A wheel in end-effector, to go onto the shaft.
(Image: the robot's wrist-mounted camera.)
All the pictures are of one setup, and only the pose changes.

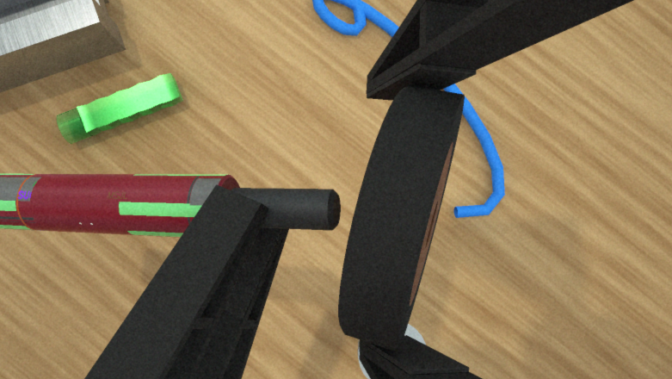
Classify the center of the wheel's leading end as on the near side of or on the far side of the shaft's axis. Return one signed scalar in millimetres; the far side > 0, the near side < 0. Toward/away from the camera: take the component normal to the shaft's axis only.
+1.4

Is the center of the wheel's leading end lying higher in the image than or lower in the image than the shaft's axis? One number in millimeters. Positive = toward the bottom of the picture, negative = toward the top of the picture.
0.0

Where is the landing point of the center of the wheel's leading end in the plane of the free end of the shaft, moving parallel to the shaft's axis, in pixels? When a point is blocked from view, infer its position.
(338, 210)

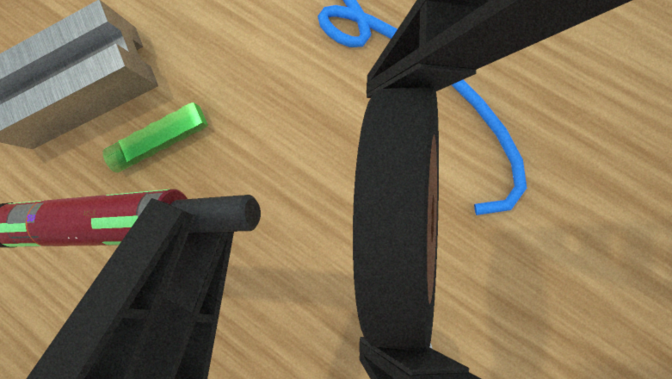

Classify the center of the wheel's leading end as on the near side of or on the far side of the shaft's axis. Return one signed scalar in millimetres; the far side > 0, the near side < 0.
0.0

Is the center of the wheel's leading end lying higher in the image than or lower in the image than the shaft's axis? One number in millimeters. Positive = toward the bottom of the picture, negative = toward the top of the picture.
+2.2

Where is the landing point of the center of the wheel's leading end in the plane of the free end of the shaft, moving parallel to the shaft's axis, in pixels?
(253, 222)

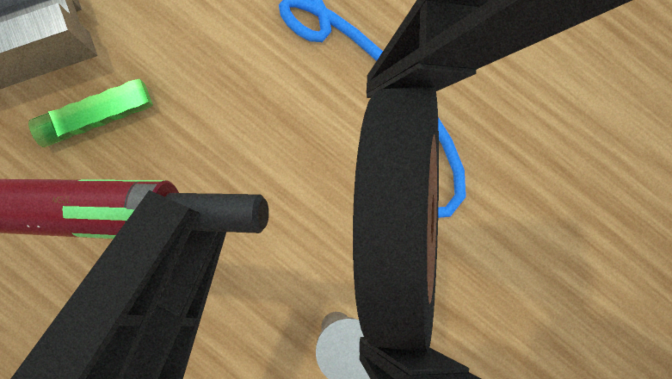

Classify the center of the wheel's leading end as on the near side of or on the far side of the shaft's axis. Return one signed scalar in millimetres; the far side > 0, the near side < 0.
0.0

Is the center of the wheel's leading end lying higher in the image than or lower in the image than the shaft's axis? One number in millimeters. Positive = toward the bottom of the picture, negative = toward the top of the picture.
0.0

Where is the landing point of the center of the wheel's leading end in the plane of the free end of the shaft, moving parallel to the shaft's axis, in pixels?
(263, 213)

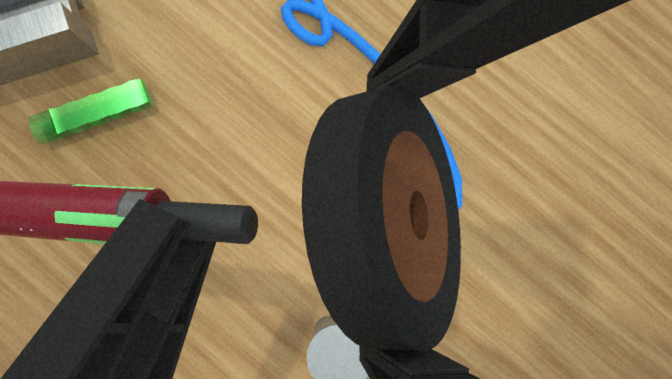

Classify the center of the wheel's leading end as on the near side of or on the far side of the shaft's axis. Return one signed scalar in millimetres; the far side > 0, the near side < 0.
+0.5

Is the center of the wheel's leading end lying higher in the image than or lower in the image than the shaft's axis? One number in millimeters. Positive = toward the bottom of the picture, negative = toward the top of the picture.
-2.6

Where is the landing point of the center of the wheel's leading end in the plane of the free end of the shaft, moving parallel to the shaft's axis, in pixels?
(254, 213)

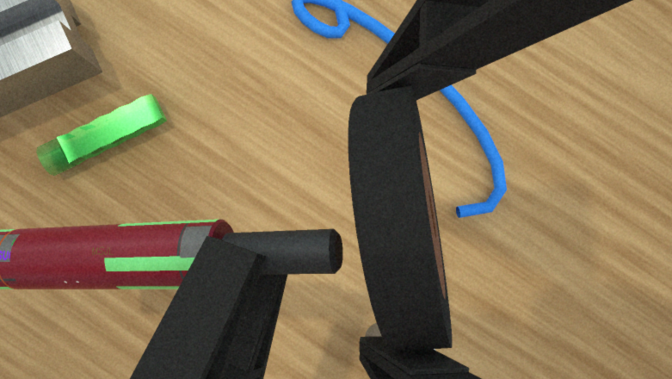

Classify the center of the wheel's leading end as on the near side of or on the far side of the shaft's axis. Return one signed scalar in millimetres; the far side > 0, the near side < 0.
+8.5

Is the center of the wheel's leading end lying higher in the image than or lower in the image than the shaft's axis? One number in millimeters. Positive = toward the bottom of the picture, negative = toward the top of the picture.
-5.4

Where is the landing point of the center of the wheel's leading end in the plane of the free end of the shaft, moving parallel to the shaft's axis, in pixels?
(347, 223)

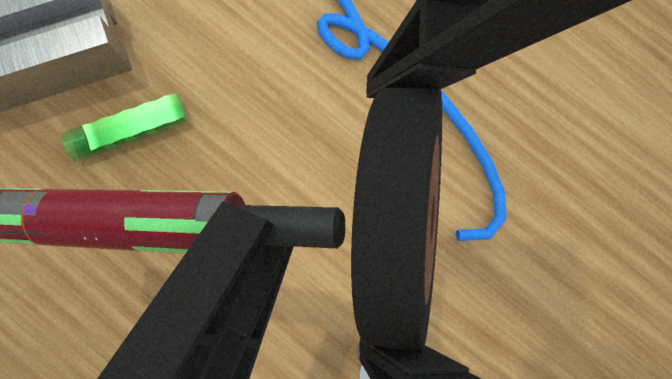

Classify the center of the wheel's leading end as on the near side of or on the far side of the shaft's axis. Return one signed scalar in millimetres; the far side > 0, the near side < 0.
+0.6

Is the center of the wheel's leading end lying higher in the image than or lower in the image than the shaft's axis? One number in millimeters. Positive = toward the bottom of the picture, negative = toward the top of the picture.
-2.7

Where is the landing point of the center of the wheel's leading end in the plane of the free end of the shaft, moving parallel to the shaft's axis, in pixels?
(343, 215)

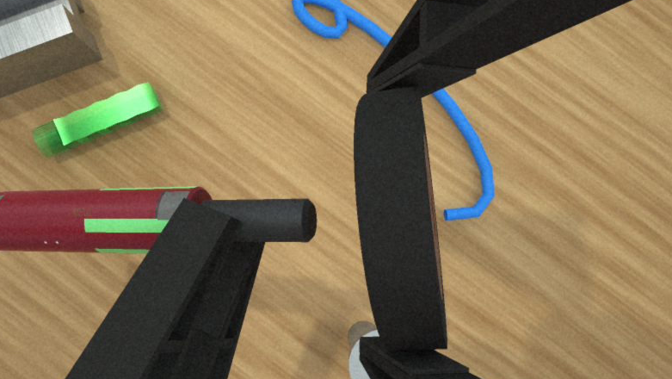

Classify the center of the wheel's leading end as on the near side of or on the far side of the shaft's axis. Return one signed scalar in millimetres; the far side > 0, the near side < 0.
+8.2

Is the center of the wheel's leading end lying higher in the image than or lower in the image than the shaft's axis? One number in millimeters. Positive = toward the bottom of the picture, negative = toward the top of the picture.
+0.1

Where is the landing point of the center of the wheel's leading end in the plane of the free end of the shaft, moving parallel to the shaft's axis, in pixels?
(322, 221)

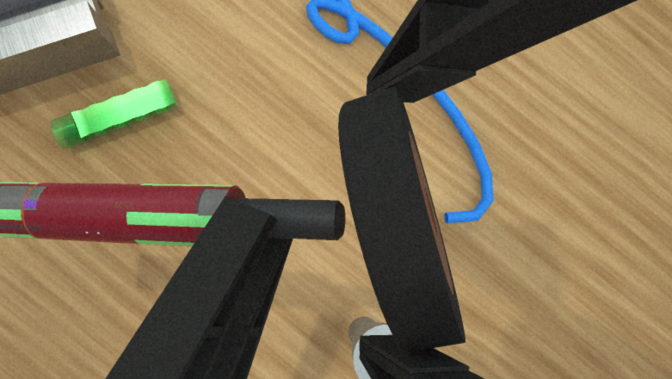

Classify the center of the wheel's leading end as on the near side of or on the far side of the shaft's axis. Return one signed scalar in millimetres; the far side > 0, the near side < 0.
-2.4

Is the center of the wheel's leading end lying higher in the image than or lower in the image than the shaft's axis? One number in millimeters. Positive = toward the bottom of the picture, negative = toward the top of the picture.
+0.6

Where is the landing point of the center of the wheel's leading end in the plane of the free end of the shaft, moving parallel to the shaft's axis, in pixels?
(340, 223)
